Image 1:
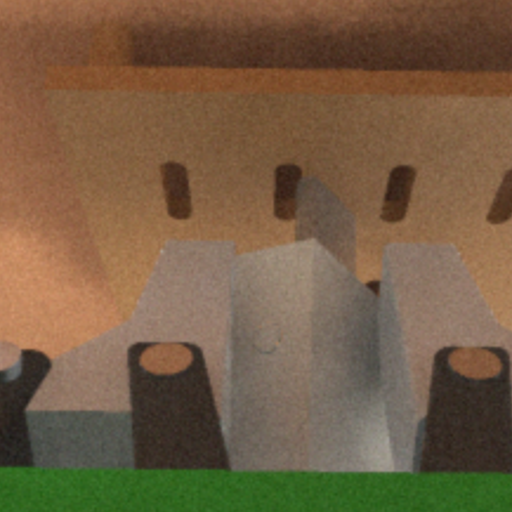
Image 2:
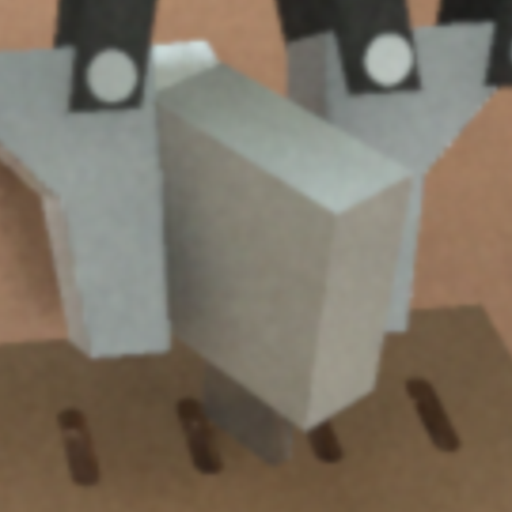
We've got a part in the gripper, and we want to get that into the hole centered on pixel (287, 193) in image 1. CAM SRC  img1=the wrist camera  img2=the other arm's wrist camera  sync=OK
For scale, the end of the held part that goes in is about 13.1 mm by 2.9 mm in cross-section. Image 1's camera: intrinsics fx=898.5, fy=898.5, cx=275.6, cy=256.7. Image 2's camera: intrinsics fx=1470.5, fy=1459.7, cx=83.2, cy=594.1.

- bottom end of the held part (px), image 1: x=327, y=200
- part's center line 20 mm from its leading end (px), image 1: x=324, y=348
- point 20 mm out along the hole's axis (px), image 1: x=286, y=340
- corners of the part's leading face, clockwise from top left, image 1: x=295, y=179, x=315, y=174, x=357, y=219, x=338, y=223
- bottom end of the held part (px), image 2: x=244, y=434
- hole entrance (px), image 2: x=198, y=435
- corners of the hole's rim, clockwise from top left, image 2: x=172, y=399, x=200, y=397, x=226, y=472, x=197, y=475
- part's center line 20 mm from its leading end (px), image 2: x=259, y=294
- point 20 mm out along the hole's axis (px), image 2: x=213, y=290
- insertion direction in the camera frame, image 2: [-0.02, 0.68, 0.73]
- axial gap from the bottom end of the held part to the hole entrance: 0.3 mm
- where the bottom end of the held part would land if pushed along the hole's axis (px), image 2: x=244, y=436
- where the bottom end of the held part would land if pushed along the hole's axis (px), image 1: x=327, y=198

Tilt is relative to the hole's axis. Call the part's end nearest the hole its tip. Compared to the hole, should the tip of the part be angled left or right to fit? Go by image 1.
Left.

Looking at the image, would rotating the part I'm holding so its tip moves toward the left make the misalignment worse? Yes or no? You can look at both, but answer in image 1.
No

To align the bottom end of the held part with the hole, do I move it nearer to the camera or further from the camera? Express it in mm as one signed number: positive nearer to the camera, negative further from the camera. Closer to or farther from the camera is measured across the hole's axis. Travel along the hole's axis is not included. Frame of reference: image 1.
1.2

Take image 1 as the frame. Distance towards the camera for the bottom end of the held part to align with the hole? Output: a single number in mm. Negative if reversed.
1.2

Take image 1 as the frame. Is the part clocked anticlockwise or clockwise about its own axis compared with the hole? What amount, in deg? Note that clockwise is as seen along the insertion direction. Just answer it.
30° anticlockwise

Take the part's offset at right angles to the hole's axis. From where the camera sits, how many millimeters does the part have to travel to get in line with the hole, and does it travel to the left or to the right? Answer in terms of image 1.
5.1 mm, to the left

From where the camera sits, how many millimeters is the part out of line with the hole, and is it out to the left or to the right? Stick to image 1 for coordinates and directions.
5.1 mm, to the right

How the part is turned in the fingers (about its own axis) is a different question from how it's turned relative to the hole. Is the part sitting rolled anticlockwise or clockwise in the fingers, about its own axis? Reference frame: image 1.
anticlockwise

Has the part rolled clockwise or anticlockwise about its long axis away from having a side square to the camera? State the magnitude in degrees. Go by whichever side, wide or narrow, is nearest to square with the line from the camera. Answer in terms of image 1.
27° anticlockwise
